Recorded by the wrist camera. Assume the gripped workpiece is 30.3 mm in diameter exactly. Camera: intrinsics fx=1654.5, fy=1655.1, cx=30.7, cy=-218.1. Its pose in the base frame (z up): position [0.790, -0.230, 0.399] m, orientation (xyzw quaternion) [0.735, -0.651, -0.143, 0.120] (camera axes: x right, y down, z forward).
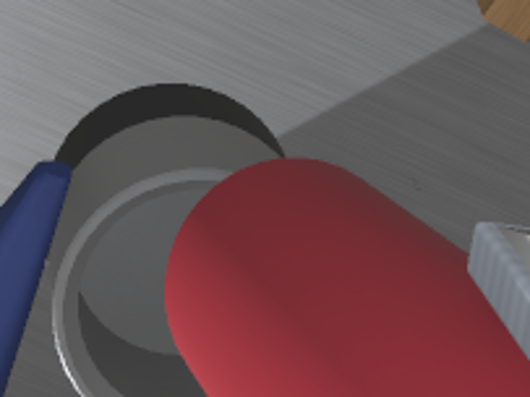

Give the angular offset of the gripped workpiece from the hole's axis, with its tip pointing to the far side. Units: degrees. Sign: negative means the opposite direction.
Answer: 4
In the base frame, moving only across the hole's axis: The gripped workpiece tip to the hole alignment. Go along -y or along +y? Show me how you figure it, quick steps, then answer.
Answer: Move right ≈ -11.4 mm, along [0.41, -0.90, -0.15]
Move to the far side ≈ 5.4 mm, along [-0.87, -0.44, 0.22]
y: -11.4 × -0.9 + 5.4 × -0.44 = 7.9 mm
Answer: +y
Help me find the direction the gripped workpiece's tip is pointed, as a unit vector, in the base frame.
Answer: [-0.38, 0.15, -0.91]
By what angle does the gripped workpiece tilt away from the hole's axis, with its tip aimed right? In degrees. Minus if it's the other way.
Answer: -9
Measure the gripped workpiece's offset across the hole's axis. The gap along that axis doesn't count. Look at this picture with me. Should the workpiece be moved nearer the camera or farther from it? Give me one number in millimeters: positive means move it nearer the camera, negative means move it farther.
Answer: -5.4 mm
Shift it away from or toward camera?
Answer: Away
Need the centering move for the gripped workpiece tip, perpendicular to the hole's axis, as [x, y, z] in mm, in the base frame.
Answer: [-9.5, 7.9, 2.9]
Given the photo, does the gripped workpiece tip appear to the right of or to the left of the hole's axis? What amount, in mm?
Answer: Right, 11.4 mm
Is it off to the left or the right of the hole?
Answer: right
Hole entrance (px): (199, 312)
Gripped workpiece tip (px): (289, 285)
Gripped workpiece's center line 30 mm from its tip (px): (378, 376)
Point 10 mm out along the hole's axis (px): (209, 348)
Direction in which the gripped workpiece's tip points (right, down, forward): [-0.14, 0.00, 0.99]
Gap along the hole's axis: 12.7 mm
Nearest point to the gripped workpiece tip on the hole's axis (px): (212, 358)
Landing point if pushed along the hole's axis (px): (272, 243)
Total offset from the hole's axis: 12.7 mm
